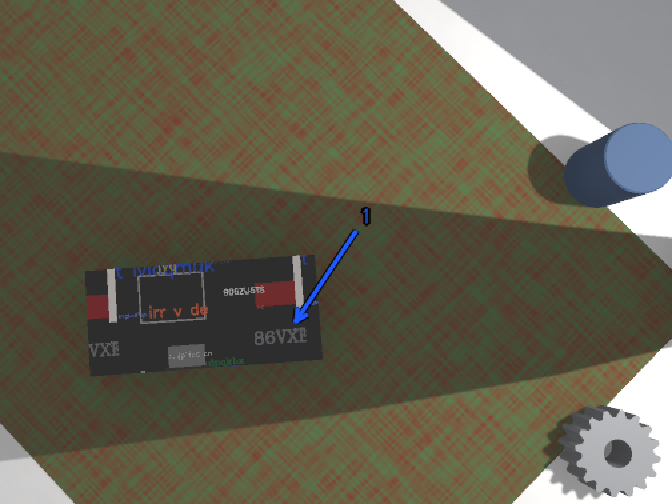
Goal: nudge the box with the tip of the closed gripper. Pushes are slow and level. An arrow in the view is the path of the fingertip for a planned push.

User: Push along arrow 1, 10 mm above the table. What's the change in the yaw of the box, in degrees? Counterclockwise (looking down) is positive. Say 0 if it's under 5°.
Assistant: -18
